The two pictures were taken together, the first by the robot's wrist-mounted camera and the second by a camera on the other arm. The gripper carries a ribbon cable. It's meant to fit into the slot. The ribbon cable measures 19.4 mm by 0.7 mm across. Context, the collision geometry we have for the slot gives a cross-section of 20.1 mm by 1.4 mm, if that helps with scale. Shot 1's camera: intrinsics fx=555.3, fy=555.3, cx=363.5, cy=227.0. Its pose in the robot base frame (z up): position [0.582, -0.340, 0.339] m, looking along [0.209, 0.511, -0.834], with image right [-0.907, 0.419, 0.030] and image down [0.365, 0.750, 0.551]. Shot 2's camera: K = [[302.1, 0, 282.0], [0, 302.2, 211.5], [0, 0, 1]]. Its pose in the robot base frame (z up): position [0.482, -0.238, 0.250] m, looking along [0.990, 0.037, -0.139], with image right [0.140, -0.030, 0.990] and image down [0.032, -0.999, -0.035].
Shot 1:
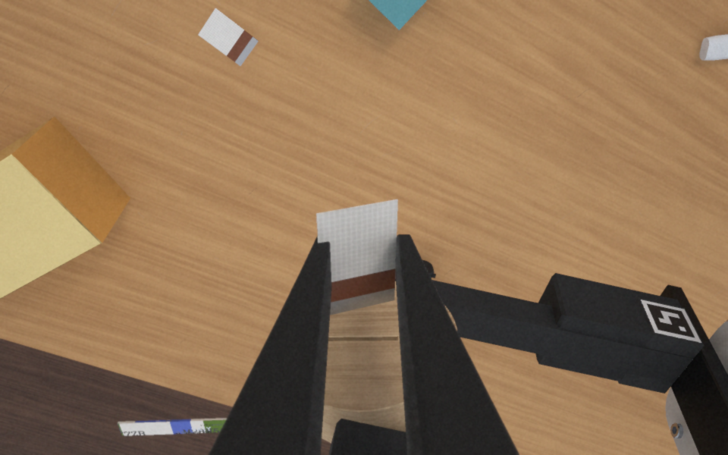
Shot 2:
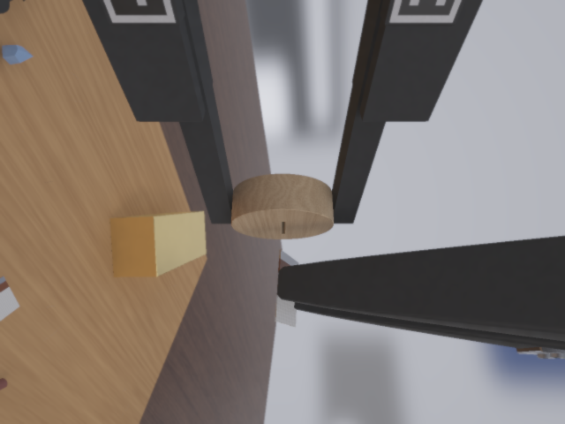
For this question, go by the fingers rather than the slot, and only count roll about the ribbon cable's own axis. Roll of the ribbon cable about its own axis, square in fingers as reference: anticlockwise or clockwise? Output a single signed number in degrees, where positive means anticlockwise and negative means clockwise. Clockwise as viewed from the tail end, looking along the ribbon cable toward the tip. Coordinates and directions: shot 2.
20
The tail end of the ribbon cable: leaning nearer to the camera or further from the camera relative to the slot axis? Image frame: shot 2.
Nearer
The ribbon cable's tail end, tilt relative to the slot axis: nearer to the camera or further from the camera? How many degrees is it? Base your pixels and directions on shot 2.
7° nearer
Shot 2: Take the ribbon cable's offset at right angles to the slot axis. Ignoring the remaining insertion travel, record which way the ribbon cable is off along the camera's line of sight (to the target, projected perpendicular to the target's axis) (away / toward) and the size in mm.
Toward, 1.7 mm
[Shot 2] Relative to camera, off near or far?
Near
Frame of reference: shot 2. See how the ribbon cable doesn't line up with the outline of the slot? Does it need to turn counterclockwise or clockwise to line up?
clockwise
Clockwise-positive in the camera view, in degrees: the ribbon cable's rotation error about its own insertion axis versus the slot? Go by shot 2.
-26°
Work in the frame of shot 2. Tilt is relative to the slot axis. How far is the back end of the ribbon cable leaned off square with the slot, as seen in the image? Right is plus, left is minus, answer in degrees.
-4°
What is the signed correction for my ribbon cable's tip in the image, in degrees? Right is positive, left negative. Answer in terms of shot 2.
-4°
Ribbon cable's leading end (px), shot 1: (358, 307)
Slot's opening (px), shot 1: (360, 338)
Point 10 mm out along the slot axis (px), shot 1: (355, 311)
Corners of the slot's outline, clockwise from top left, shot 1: (325, 336), (397, 335), (396, 339), (324, 340)
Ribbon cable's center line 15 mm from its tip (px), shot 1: (358, 259)
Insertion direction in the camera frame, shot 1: [0.13, 0.82, 0.56]
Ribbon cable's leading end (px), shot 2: (289, 256)
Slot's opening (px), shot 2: (283, 228)
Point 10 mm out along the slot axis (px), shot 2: (283, 248)
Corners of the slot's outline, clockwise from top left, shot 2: (281, 222), (284, 222), (284, 233), (281, 233)
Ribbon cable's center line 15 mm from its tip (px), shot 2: (287, 289)
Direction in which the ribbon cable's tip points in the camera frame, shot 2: [0.06, -0.89, 0.44]
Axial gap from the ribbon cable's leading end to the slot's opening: 14.0 mm
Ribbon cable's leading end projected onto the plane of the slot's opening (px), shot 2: (289, 227)
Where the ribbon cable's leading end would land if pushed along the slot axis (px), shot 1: (365, 346)
